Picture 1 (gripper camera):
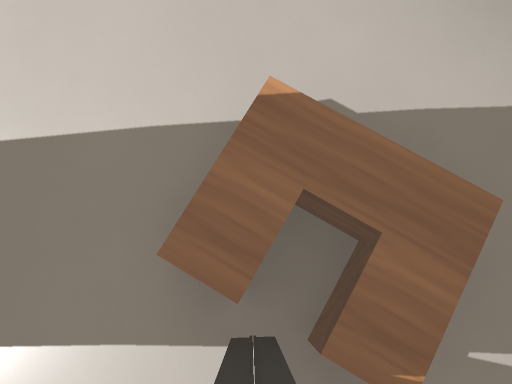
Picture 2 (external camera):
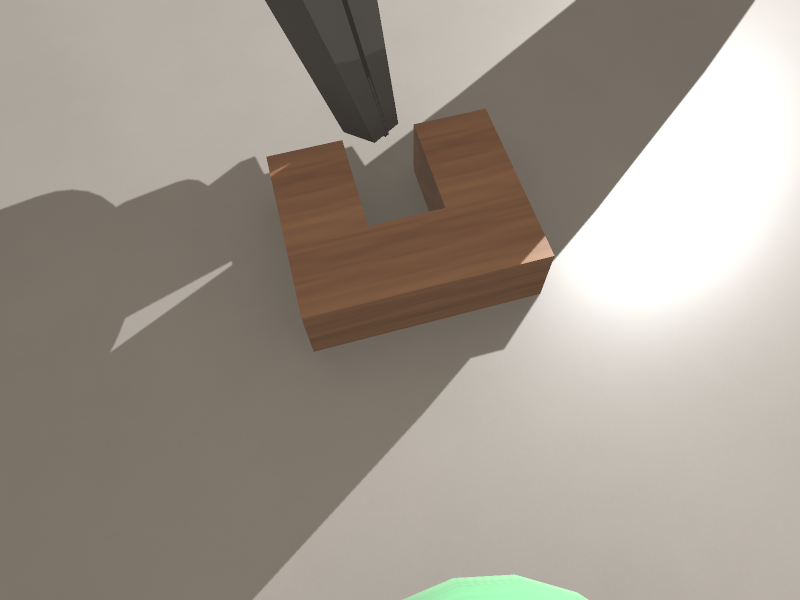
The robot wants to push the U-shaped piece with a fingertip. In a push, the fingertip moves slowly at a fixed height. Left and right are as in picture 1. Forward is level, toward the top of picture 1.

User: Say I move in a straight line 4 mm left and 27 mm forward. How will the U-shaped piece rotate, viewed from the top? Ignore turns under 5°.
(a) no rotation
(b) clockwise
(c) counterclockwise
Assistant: b
